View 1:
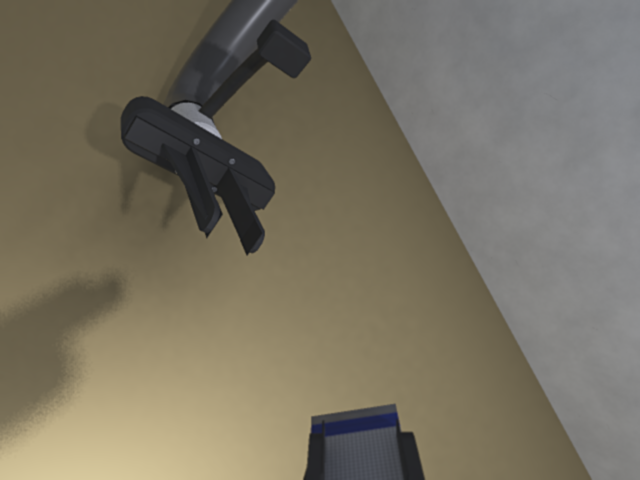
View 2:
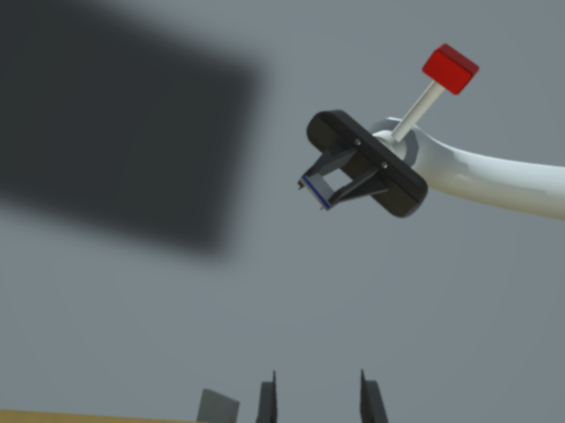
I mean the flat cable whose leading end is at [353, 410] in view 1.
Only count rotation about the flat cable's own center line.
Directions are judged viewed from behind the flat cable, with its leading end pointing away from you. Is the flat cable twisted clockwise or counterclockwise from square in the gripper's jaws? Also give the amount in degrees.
Counterclockwise, 9 degrees
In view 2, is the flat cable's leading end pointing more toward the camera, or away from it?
Toward
